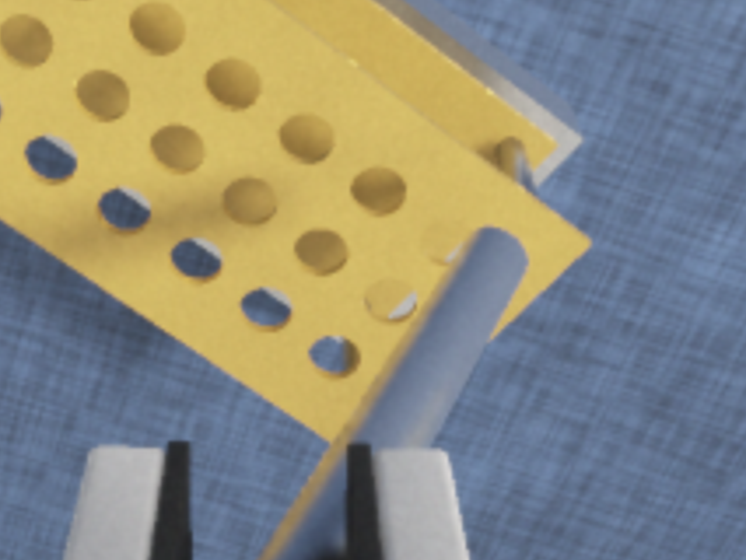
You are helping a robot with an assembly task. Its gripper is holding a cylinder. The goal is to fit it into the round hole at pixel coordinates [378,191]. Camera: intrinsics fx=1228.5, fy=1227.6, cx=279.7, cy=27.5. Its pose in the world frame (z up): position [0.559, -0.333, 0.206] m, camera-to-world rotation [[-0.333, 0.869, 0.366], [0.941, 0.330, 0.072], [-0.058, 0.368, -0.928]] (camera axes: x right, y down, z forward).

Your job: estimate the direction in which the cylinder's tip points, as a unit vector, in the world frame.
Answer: [-0.16, 0.36, -0.92]

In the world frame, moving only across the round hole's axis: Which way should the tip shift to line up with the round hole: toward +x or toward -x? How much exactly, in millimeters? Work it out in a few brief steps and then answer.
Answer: Move to the right ≈ -13.9 mm, along [-0.46, 0.89, 0.00]
Move away from the viewer ≈ 6.7 mm, along [0.89, 0.46, 0.00]
x: -13.9 × -0.46 + 6.7 × 0.89 = 12.4 mm
So: +x, 12.4 mm

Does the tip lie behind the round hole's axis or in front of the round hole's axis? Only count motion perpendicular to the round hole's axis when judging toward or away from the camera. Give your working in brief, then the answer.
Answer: Tip at (496, 253), round hole at (378, 191)
Gap along the axis ≈ 29.0 mm
Pushed straight in, it lands at (474, 139)
Its miss has a component of 43.1 px toward the viewer
Scale that way ≈ 6.43 px/mm
Offset = 43.1 / 6.43 = 6.7 mm
So: In front

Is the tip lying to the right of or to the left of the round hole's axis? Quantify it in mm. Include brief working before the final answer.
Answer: Tip at (496, 253), round hole at (378, 191)
Gap along the axis ≈ 29.0 mm
Pushed straight in, it lands at (474, 139)
Its miss has a component of 101.2 px to the right
Scale that way ≈ 7.28 px/mm
Offset = 101.2 / 7.28 = 13.9 mm
So: Right, 13.9 mm

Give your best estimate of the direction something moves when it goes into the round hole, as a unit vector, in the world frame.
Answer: [0.00, 0.00, -1.00]

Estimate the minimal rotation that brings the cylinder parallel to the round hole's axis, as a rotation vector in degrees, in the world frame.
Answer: [-21, -10, 0]

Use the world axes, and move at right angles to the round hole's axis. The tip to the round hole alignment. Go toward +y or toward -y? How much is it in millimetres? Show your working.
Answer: Move to the right ≈ -13.9 mm, along [-0.46, 0.89, 0.00]
Move away from the viewer ≈ 6.7 mm, along [0.89, 0.46, 0.00]
y: -13.9 × 0.89 + 6.7 × 0.46 = -9.3 mm
So: -y, 9.3 mm
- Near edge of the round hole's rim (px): (375, 166)
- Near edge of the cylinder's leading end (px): (494, 228)
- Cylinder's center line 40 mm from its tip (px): (357, 485)
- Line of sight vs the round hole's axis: 29 degrees
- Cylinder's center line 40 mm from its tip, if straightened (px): (546, 508)
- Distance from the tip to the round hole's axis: 15.4 mm
